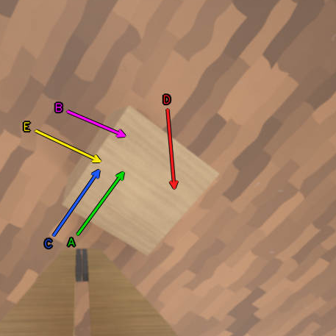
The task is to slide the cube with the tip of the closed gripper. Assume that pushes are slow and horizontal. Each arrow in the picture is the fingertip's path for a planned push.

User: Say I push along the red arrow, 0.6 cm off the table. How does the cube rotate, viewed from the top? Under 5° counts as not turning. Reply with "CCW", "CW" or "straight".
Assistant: CW
